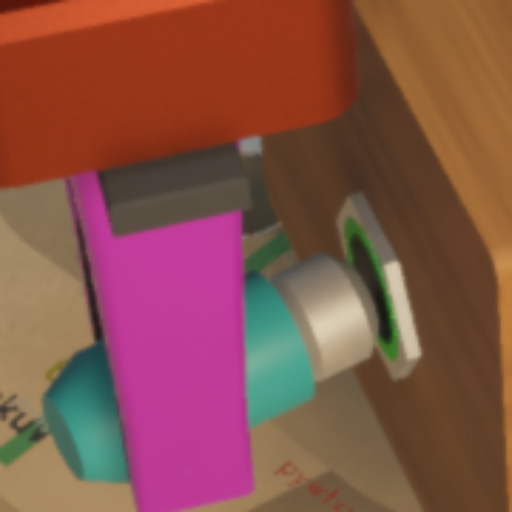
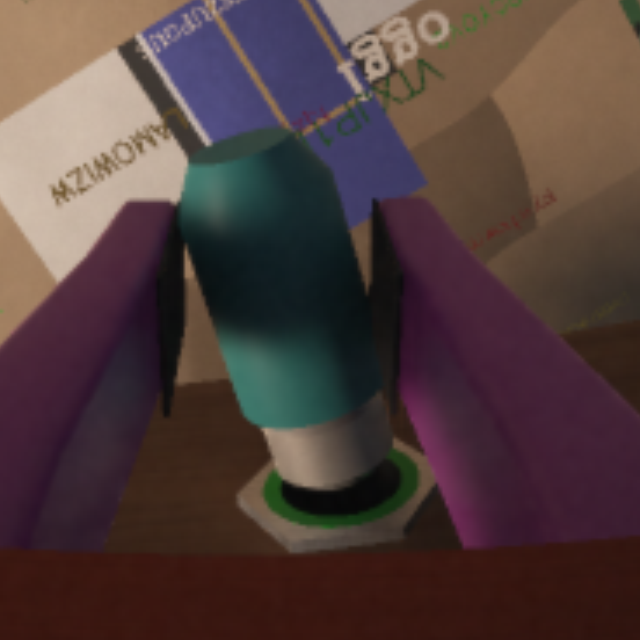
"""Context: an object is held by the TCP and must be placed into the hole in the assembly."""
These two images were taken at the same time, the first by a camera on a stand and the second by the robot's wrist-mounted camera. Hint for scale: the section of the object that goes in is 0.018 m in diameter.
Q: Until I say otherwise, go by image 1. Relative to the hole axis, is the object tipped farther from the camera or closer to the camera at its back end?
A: Closer
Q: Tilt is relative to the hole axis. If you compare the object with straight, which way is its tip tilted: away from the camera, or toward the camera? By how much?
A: Away from the camera, 6 degrees
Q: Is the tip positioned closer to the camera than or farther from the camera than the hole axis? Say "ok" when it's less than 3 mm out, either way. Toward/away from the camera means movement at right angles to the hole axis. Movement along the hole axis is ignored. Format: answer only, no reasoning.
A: ok
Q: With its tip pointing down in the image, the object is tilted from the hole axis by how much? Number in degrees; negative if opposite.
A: -7
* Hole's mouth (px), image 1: (371, 288)
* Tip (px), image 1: (358, 298)
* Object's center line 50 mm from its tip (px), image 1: (71, 433)
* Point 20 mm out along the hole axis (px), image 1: (250, 328)
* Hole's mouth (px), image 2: (341, 482)
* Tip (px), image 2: (339, 465)
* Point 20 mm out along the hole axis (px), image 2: (326, 365)
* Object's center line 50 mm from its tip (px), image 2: (242, 155)
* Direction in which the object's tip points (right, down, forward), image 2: [0.29, 0.93, 0.22]
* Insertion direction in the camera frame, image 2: [0.14, 0.96, 0.23]
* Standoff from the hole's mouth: 2.2 mm
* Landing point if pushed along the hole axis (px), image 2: (340, 477)
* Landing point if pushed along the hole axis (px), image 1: (371, 294)
